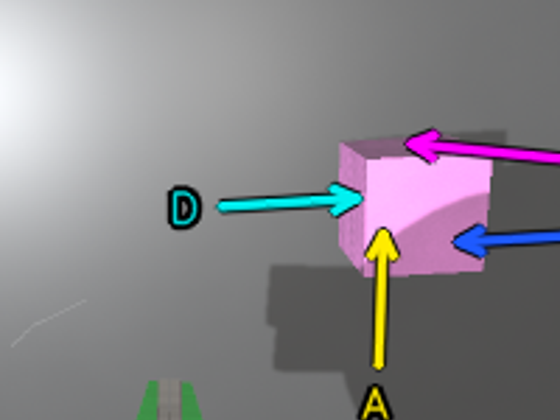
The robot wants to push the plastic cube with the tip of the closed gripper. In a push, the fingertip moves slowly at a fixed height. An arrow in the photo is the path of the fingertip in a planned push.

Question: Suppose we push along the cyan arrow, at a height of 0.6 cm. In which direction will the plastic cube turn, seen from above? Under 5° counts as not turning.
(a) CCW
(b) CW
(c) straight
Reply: c

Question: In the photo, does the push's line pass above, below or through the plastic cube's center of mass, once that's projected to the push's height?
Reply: Through it

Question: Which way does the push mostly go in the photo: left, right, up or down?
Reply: right
